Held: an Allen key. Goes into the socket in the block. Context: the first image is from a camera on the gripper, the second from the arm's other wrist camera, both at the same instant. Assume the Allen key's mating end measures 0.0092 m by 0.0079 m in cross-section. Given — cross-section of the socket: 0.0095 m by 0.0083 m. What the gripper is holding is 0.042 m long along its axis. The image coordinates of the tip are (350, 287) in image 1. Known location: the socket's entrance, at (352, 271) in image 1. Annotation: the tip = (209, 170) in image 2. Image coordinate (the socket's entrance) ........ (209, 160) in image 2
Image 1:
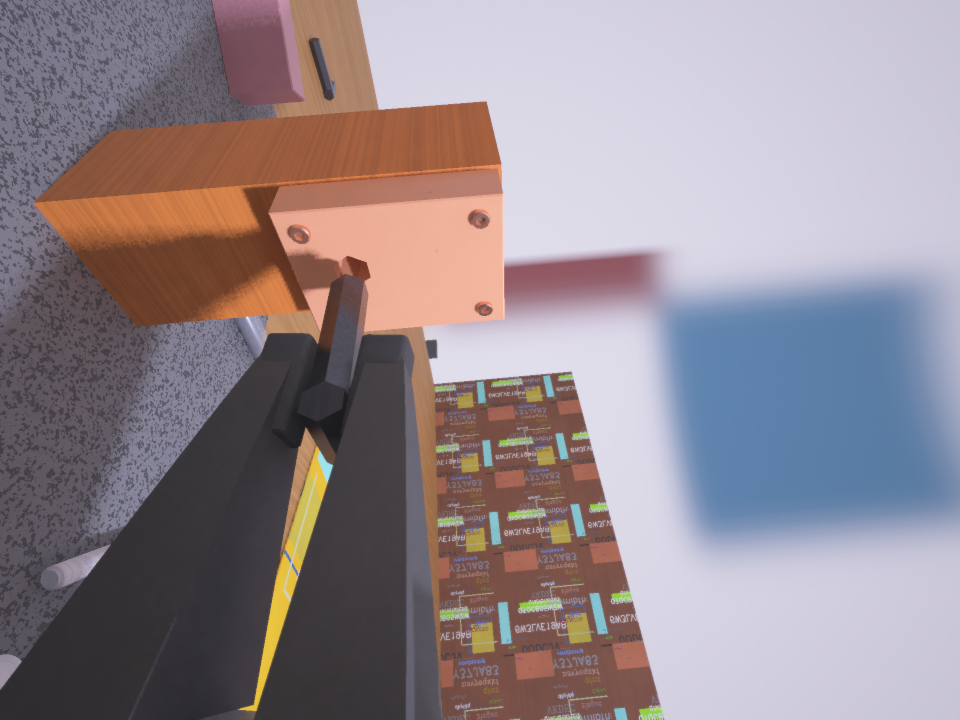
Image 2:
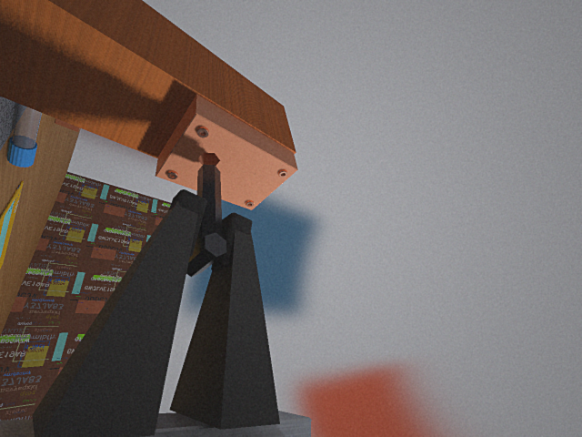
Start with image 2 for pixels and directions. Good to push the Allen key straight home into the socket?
Yes. It's lined up and straight, so push it straight in.
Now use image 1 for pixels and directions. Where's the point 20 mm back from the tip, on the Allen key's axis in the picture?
(340, 346)
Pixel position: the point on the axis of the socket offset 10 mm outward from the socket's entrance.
(348, 297)
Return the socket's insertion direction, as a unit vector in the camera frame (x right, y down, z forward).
[-0.08, -0.74, 0.66]
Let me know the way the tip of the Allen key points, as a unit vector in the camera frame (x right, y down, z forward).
[-0.08, -0.74, 0.66]
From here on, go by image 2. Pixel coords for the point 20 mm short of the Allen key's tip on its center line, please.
(209, 208)
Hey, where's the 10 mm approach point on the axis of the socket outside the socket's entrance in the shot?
(209, 176)
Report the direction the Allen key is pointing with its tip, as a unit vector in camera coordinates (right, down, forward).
[-0.17, -0.83, 0.54]
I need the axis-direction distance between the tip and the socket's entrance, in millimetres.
6
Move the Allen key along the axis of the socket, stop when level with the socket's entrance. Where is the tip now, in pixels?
(209, 160)
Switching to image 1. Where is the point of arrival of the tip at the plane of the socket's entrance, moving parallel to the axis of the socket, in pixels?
(353, 271)
